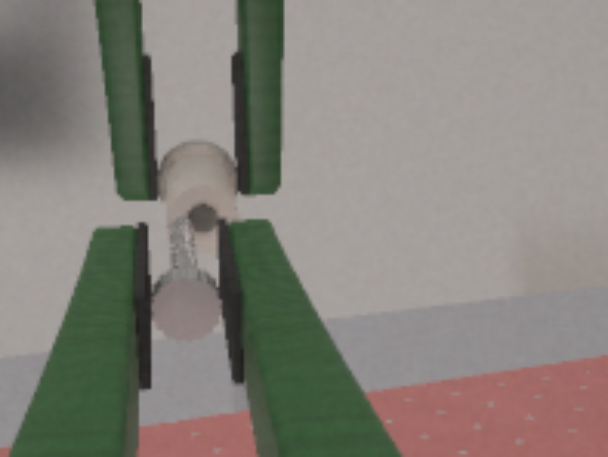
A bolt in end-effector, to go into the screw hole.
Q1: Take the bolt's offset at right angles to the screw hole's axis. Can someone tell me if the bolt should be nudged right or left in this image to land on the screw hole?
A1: It should be nudged right.
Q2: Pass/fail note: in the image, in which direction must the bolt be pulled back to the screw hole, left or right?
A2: Right
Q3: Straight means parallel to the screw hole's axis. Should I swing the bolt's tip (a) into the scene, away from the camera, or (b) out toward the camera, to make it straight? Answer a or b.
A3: a
